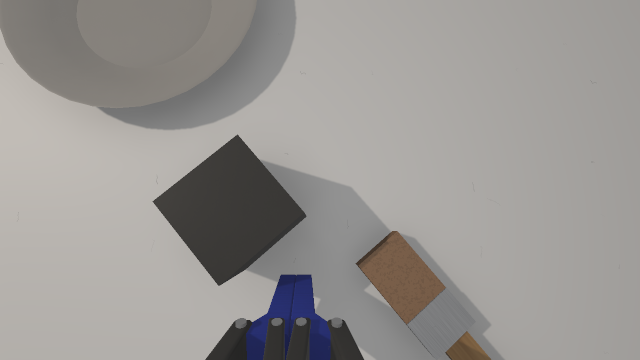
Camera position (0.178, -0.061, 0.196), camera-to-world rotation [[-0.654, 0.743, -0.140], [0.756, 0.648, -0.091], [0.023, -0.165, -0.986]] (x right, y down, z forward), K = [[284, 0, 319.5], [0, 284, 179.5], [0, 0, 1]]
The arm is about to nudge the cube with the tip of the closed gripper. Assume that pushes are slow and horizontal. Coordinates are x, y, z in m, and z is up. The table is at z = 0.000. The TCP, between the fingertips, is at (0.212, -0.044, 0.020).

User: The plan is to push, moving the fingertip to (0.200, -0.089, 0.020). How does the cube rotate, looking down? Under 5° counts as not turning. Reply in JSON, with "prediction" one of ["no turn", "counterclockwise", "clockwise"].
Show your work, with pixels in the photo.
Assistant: The push goes from (296, 291) to (254, 225).
In the photo, it goes mostly up.
The center of mass is at (241, 210).
The push's line passes through the center of mass.
Pushing up, through the center of mass, slides it with almost no turn.
Answer: {"prediction": "no turn"}
